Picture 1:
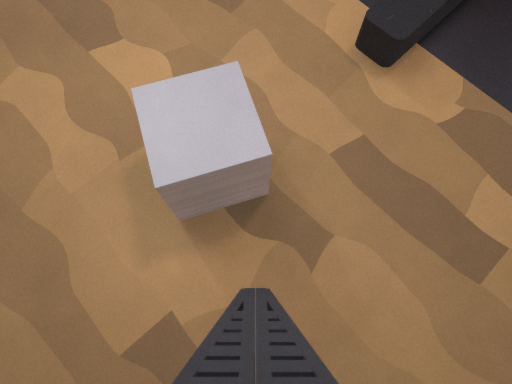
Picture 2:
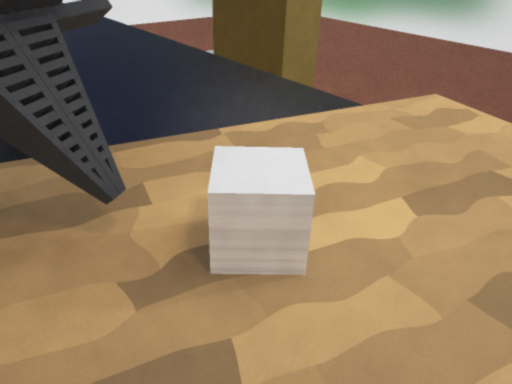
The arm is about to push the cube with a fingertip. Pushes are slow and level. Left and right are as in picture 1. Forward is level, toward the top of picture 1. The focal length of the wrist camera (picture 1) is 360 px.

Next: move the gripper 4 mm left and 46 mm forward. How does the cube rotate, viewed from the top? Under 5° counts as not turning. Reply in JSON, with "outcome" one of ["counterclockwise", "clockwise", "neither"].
{"outcome": "counterclockwise"}

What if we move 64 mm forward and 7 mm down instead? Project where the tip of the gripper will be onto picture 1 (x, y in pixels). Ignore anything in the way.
[255, 120]

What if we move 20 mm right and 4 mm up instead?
[323, 294]

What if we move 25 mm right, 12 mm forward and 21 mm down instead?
[324, 265]

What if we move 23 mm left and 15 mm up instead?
[165, 291]

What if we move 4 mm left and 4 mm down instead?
[240, 297]
